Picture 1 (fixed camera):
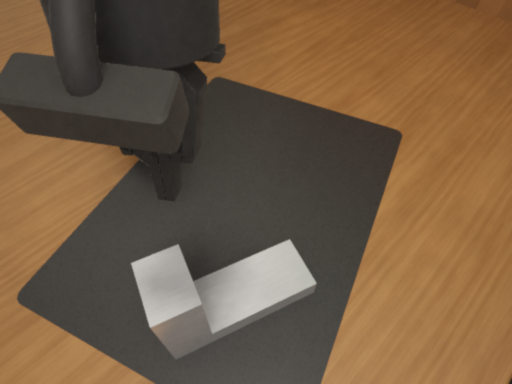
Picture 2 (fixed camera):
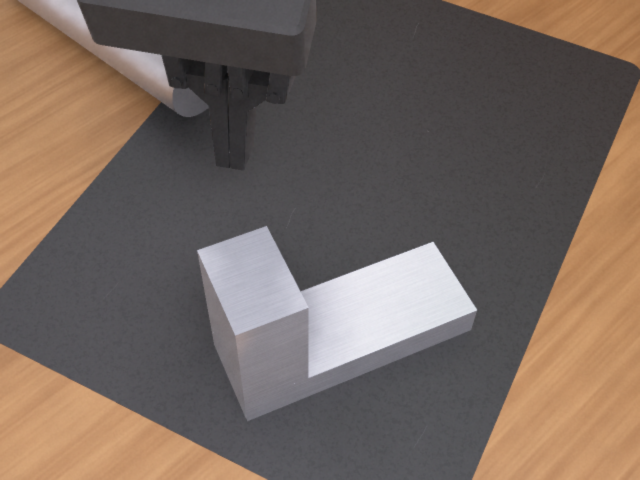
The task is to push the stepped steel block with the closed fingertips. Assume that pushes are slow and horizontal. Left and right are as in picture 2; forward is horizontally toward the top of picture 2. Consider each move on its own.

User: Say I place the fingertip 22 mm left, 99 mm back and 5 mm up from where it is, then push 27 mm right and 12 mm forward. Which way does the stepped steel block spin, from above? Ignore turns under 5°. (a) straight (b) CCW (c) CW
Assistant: a

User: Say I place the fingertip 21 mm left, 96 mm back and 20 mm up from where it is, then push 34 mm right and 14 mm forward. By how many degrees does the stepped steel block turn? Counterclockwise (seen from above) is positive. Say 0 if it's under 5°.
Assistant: 0

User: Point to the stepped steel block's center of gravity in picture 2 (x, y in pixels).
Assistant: [306, 323]

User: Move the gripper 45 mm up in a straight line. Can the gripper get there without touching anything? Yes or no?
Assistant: Yes

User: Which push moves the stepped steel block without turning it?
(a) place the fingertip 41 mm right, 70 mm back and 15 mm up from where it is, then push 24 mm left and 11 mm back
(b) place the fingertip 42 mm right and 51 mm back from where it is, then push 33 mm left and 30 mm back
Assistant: (a)

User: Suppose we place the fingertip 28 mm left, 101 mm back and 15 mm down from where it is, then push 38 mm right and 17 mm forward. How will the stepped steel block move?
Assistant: It slides along with almost no turn.

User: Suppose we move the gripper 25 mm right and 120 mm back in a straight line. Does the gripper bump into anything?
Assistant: Yes.

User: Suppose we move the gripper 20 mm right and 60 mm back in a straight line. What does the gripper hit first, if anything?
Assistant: The stepped steel block
